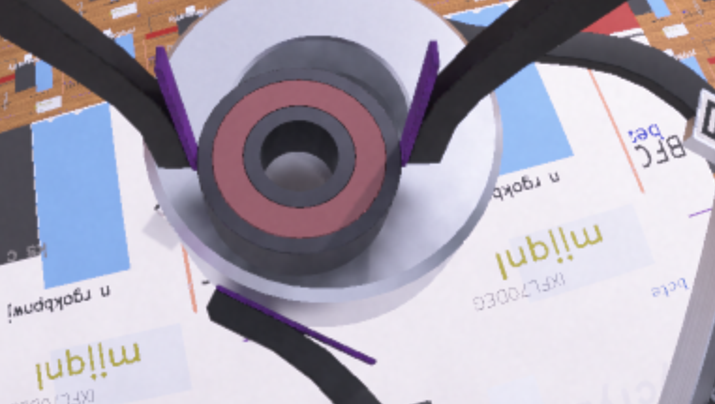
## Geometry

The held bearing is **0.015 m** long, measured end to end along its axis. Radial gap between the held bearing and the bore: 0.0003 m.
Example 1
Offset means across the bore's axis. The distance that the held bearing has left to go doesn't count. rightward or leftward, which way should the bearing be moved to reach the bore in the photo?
rightward

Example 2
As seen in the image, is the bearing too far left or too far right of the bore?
Too far left

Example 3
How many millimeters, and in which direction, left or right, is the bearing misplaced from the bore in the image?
4.3 mm, left

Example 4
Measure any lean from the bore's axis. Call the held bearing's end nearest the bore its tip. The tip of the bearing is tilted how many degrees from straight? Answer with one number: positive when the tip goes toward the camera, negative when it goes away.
+3°

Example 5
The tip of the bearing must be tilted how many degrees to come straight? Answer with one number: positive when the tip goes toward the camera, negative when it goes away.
-3°

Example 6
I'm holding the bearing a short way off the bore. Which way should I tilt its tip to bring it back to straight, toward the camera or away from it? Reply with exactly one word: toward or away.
away

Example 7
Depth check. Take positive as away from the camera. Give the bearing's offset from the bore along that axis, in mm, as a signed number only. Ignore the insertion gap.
-16.5

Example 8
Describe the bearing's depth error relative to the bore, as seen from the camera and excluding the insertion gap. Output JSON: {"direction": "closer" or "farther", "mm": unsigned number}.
{"direction": "closer", "mm": 16.5}

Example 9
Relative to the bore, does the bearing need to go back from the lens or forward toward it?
Back from the lens, 16.5 mm.
